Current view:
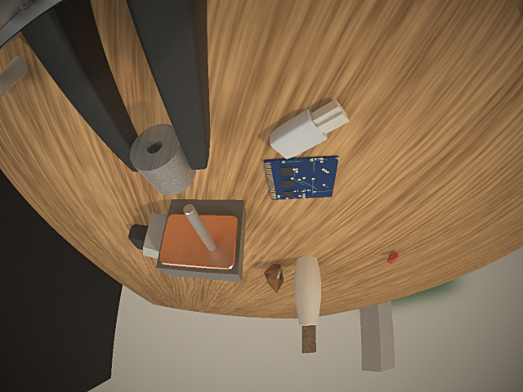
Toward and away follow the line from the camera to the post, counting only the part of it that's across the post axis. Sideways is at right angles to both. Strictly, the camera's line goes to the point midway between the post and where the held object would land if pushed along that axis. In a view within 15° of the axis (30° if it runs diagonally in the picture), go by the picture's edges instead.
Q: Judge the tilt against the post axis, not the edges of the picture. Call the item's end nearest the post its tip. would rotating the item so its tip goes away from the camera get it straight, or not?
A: no
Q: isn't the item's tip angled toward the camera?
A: no
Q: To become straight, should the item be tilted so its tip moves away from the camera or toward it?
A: It should be tilted so its tip moves toward the camera.
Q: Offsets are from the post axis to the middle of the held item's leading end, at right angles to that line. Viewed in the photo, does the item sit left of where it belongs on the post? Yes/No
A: No
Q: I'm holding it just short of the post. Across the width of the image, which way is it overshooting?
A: To the right.
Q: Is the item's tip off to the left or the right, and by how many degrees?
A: The right, 5°
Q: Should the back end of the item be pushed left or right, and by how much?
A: Right, 5°
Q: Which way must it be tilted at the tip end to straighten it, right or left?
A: left
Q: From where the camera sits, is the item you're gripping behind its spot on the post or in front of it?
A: Behind
